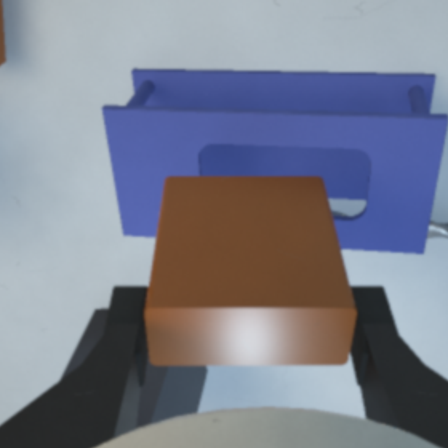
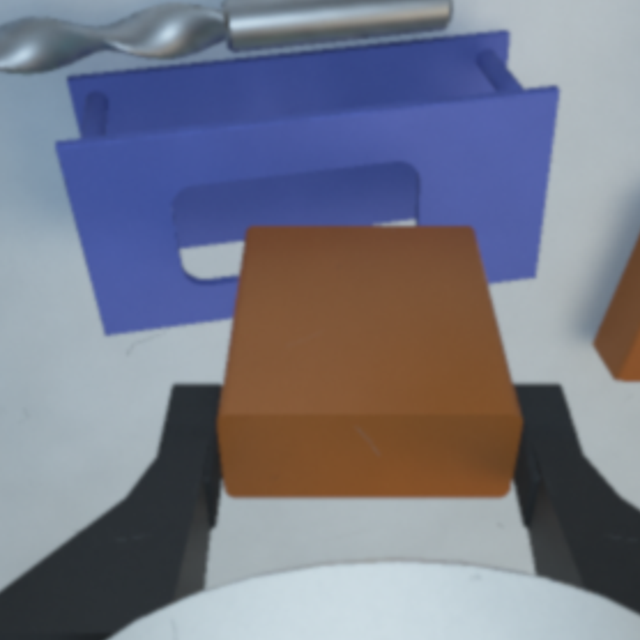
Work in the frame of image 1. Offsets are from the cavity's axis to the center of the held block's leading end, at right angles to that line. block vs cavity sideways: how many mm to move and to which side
10 mm, right
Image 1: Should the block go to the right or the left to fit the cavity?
It should go to the right.
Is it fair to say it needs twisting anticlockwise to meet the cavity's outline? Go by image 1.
Yes
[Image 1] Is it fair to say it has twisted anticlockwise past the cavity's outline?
No
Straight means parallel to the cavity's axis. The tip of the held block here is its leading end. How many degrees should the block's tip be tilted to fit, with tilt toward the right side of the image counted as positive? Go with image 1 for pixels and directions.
9°
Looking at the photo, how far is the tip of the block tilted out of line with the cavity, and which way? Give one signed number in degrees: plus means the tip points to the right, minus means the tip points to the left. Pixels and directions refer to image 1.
-9°
